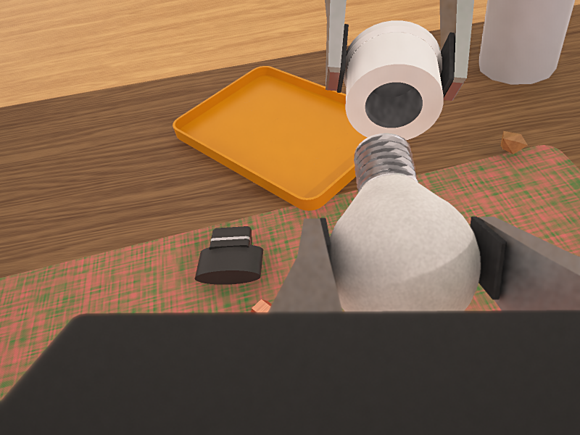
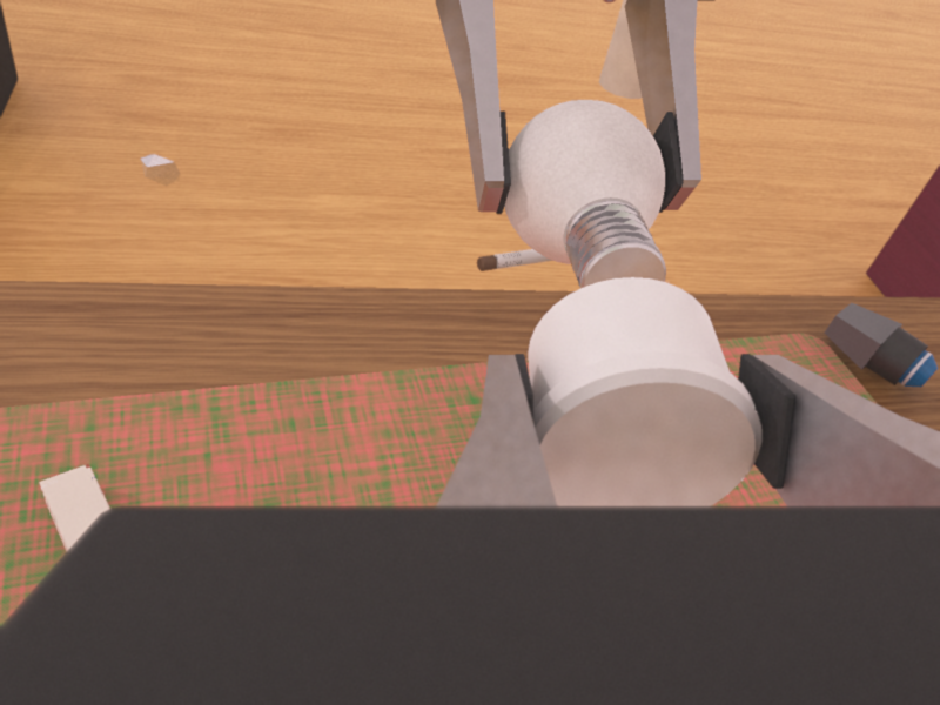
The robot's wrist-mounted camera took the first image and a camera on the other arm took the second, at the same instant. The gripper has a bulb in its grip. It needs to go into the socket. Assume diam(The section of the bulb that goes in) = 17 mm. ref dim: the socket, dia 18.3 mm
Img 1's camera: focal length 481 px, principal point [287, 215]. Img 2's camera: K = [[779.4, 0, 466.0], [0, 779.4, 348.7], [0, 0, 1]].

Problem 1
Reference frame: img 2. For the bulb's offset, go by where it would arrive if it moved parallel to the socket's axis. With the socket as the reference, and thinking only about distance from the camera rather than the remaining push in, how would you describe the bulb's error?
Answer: Further from the camera than the target
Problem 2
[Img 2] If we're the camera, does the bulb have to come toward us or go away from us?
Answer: toward us
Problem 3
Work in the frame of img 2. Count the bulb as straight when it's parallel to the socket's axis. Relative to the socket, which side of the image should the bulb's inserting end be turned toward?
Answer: Left
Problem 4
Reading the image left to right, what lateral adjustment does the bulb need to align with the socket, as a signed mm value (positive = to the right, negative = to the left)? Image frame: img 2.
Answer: -4 mm
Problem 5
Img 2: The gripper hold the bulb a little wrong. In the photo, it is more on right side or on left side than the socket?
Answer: Right side
